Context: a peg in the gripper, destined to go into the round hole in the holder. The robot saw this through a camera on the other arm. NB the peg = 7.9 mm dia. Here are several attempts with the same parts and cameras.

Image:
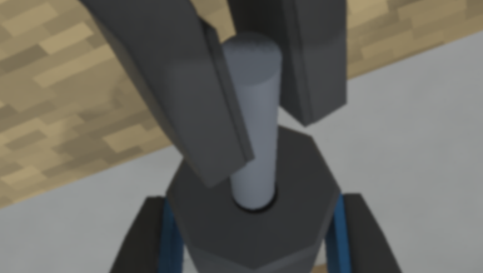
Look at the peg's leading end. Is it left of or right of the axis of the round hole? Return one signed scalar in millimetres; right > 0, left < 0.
-0.3
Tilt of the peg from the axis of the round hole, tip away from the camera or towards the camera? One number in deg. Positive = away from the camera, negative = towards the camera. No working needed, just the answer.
0
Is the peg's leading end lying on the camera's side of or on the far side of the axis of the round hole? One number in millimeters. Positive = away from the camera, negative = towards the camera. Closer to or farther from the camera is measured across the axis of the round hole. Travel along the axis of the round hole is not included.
-0.3
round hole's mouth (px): [254, 191]
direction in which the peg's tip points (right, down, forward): [0.03, 0.41, 0.91]

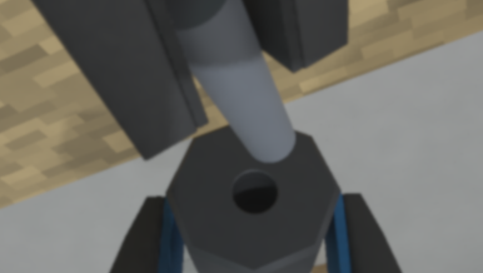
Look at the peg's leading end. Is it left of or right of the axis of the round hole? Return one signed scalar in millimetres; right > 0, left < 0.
+2.7
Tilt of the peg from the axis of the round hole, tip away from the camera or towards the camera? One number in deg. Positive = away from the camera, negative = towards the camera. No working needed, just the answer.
+9
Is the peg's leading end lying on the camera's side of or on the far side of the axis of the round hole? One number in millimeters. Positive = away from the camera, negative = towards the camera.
+1.2
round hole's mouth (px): [254, 191]
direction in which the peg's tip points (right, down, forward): [0.23, 0.25, 0.94]

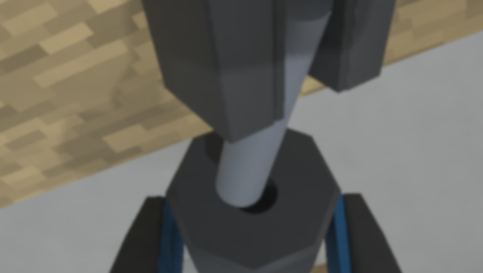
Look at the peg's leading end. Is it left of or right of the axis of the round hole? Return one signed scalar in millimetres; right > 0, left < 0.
-2.7
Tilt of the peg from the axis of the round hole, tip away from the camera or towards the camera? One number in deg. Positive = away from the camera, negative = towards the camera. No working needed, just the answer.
-7
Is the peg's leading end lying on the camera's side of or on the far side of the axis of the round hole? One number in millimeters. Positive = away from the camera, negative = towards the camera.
-3.8
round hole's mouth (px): [254, 191]
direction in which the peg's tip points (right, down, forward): [-0.16, 0.51, 0.84]
